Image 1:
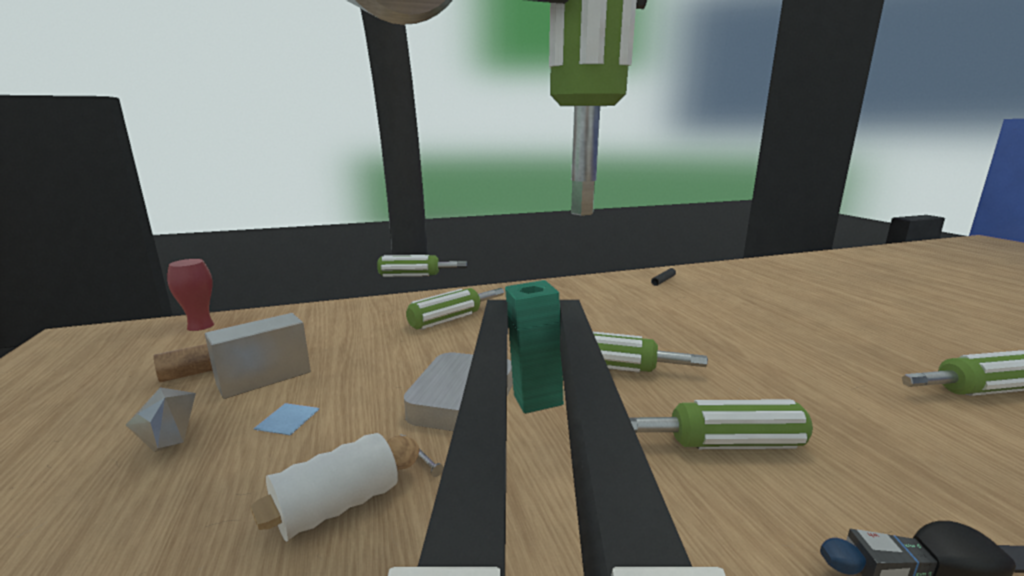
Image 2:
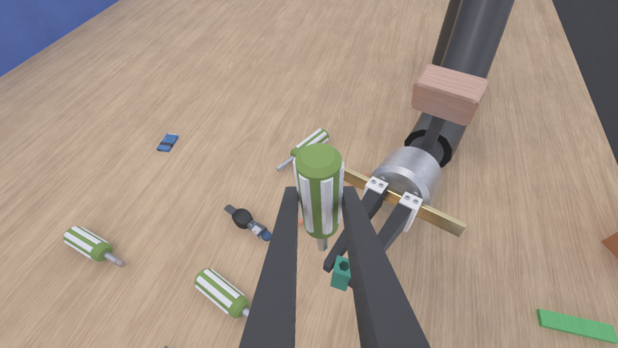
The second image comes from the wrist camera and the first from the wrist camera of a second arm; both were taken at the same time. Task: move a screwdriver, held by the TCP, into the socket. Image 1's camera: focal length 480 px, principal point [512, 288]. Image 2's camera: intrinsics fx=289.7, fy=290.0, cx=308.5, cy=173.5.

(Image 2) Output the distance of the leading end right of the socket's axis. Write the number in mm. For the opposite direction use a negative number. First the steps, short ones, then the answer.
Leading end at [322, 247], socket at [344, 265]
Gap along the axis ≈ 21.4 mm
Pushed straight in, it lands at [321, 258]
Its miss has a component of 23.5 px left
Scale that way ≈ 1.35 px/mm
Offset = 23.5 / 1.35 = 17.4 mm
Answer: -17.4

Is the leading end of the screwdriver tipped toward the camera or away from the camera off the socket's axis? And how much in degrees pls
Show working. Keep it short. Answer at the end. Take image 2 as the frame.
Leading end at [322, 247]
50 mm back along its center line: [320, 208]
If it were straight, that would be at [324, 211]
The difference has a component of 3.0 px away from the camera
At about 1.59 px/mm, that's 3.0 / 1.59 = 1.9 mm
Its rear end leans asin(1.9 / 50) = 2° that way, so its leading end points toward the camera
Answer: toward, 2°

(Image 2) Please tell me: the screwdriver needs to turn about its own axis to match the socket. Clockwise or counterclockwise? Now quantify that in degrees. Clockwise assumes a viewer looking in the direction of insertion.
clockwise, 1°

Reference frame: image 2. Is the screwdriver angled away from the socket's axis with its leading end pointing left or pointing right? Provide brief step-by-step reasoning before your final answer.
Leading end at [322, 247]
50 mm back along its center line: [320, 208]
If it were straight, that would be at [324, 211]
The difference has a component of 5.1 px left
At about 1.8 px/mm, that's 5.1 / 1.8 = 2.8 mm
Its rear end leans asin(2.8 / 50) = 3° that way, so its leading end points right
Answer: right

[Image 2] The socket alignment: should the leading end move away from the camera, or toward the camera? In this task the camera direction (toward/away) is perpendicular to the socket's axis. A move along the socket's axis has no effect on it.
toward

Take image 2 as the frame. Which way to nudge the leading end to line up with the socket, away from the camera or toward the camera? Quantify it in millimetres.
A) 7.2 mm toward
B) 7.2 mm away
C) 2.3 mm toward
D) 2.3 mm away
C
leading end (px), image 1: [582, 213]
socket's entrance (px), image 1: [531, 288]
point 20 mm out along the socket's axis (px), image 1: [527, 225]
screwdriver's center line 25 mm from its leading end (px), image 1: [586, 126]
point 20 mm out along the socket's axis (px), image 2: [346, 255]
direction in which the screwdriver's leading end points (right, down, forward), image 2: [0.06, 0.63, 0.78]
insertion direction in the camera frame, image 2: [0.01, 0.59, 0.81]
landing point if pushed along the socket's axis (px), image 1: [583, 279]
